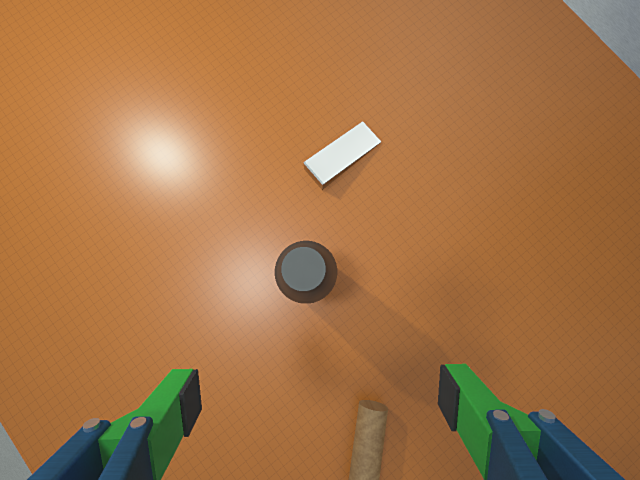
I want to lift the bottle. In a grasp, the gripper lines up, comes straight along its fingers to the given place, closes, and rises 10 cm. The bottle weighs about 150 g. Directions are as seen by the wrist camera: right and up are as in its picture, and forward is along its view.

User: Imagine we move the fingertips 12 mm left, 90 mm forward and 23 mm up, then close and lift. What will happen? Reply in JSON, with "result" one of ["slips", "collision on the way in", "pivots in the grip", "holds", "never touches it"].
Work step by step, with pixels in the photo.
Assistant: Open fingertips: (229, 298) and (375, 296)
Their height above the table: 116 mm
Way in: clear.
The fingers overlap it by 12 mm from their tips.
They meet a corner or a slope.
That's too steep for friction to hold.
Answer: {"result": "slips"}

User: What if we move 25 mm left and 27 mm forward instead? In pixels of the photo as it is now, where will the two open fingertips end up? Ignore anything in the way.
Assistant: (170, 365) and (370, 361)

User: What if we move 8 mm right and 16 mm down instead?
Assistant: (219, 424) and (457, 420)
